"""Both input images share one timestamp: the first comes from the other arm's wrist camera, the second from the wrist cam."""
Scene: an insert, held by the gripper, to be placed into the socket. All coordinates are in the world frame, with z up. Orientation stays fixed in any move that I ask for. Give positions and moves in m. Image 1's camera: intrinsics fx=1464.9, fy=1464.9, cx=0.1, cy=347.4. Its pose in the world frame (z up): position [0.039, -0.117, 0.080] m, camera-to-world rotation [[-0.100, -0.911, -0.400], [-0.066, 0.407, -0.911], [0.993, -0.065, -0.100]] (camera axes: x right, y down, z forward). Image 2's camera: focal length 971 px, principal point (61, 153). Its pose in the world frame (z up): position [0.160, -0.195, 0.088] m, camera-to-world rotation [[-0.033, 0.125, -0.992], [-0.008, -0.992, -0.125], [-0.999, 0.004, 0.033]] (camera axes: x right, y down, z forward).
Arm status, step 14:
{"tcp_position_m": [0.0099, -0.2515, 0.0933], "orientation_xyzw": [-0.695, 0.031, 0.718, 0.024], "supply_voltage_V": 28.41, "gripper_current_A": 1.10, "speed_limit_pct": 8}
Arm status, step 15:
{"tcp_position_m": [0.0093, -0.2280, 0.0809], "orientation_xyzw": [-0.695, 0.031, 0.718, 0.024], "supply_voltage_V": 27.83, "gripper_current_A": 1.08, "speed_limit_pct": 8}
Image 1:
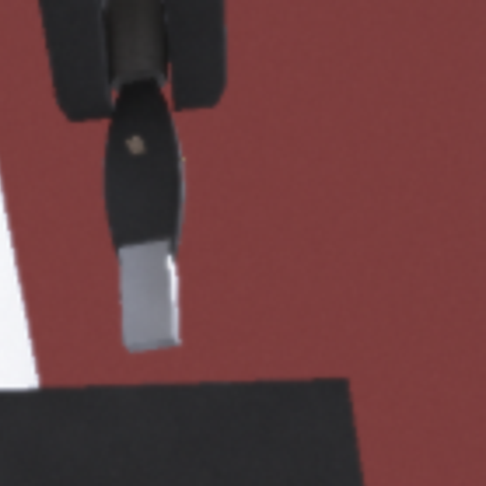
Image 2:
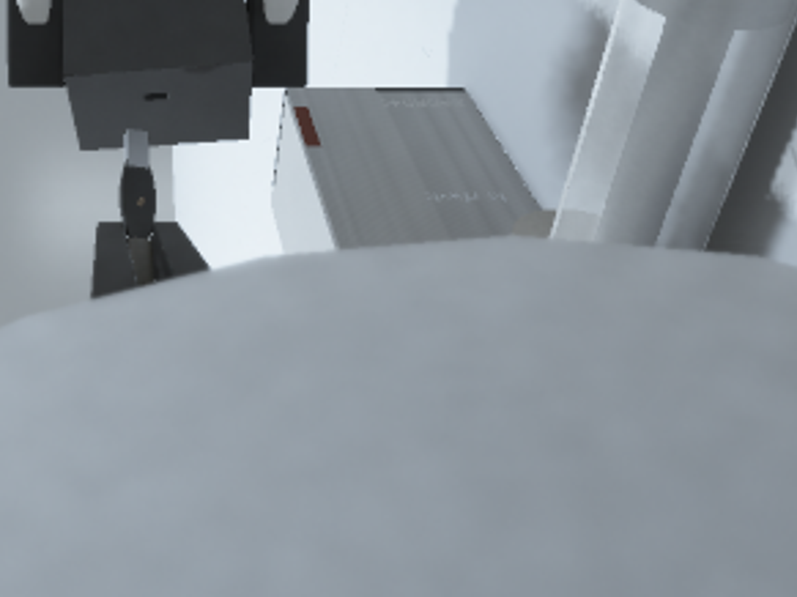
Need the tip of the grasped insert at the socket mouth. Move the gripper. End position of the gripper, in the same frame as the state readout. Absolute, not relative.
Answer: [0.0054, -0.2222, 0.0774]

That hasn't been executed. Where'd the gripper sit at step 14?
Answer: [0.0099, -0.2515, 0.0933]
